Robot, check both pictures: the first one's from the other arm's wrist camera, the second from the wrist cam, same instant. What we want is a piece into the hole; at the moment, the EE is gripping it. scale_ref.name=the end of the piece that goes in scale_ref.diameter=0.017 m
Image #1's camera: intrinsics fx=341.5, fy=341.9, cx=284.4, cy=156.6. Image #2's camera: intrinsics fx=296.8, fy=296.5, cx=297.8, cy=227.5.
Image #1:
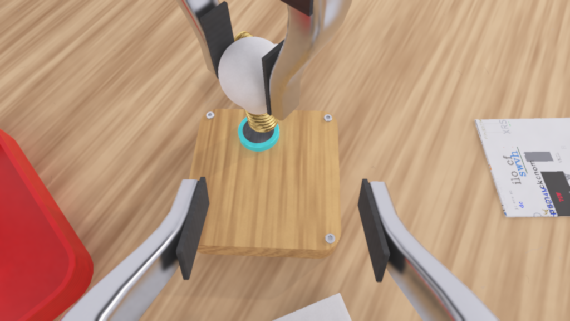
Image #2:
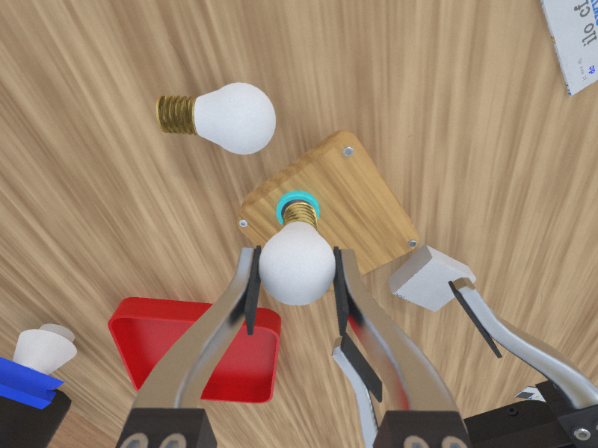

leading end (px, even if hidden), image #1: (263, 120)
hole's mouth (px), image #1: (258, 129)
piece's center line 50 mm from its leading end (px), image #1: (248, 50)
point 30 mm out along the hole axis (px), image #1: (252, 95)
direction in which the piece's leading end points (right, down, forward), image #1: [0.07, 0.48, 0.88]
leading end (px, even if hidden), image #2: (300, 215)
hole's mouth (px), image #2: (297, 213)
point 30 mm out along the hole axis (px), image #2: (296, 250)
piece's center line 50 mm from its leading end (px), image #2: (295, 292)
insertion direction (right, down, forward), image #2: [0.01, -0.58, 0.81]
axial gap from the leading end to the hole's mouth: 7 mm
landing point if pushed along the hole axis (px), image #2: (300, 208)
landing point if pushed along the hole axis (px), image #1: (264, 126)
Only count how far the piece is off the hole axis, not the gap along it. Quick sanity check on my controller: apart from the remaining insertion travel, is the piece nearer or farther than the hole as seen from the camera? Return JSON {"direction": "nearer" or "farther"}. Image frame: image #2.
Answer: {"direction": "nearer"}
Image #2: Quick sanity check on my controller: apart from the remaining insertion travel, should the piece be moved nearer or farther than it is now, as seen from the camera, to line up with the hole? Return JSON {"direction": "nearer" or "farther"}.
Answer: {"direction": "farther"}
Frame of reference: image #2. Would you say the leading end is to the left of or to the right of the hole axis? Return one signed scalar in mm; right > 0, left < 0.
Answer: 1
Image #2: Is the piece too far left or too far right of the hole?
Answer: right
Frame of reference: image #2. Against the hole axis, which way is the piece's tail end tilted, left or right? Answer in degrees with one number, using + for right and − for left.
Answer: -2
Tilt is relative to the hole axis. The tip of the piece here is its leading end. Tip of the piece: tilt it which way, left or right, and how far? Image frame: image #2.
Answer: 2° to the left
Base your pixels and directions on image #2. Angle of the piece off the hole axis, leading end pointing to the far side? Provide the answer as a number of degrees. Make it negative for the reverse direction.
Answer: -1
